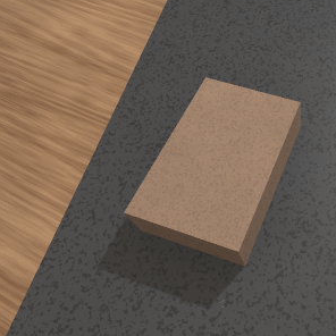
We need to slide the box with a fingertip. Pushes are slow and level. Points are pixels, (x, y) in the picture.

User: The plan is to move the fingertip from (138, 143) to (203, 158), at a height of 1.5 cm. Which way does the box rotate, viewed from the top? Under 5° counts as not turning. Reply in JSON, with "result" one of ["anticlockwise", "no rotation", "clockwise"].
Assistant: {"result": "no rotation"}

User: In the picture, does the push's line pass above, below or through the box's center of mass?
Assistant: Through it

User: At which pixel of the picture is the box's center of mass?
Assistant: (223, 163)

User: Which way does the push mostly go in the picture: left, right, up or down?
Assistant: right
